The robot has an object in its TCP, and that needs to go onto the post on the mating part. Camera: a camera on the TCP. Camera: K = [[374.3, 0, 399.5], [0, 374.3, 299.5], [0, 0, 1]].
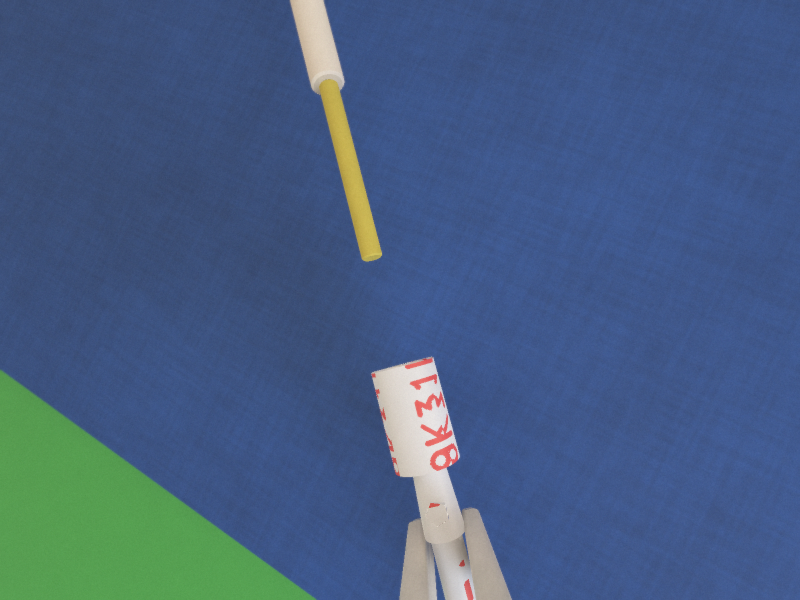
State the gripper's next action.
Shift the object 1 mm to the left and 2 mm toward the viewer. Then slide it straight on.
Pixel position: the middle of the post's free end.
x=372, y=258
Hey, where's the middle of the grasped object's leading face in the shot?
x=402, y=364
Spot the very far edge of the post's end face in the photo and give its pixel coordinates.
x=373, y=260
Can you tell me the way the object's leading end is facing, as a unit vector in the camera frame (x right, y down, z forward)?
[-0.25, -0.96, 0.15]
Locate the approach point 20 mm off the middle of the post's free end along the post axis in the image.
x=392, y=337
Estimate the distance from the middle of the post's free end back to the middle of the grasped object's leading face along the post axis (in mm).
27
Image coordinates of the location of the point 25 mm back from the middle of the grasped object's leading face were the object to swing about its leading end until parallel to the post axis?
x=429, y=470
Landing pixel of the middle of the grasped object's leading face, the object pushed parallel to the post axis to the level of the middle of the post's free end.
x=375, y=260
